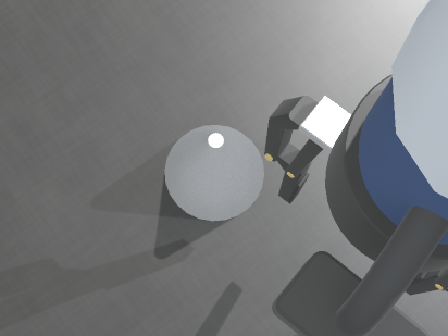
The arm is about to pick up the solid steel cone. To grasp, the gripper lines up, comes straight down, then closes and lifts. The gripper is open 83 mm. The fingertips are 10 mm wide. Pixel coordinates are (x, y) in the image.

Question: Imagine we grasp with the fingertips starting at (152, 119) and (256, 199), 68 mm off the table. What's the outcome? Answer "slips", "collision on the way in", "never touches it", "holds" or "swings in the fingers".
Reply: never touches it
